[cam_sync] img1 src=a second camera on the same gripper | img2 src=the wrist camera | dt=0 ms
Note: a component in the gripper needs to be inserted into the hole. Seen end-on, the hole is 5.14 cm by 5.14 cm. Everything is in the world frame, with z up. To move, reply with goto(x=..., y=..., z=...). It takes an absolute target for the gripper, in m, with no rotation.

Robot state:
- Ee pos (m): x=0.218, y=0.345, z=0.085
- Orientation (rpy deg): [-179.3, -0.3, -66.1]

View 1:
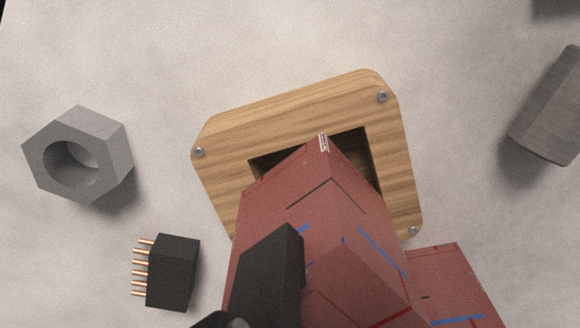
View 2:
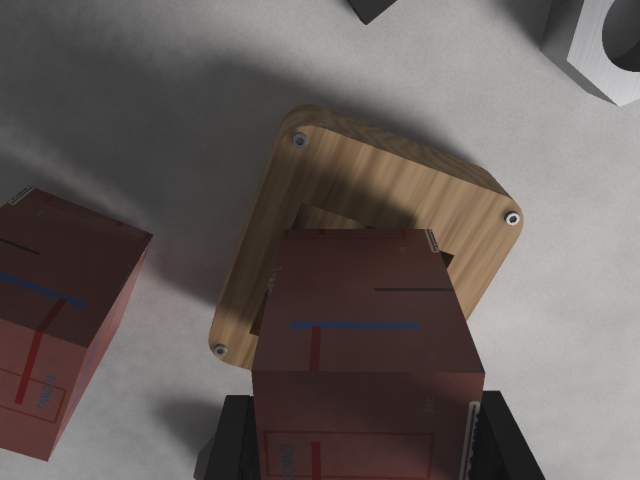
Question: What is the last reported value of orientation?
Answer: [-179.3, -0.3, -66.1]
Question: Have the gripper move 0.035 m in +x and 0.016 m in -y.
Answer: goto(x=0.253, y=0.329, z=0.085)
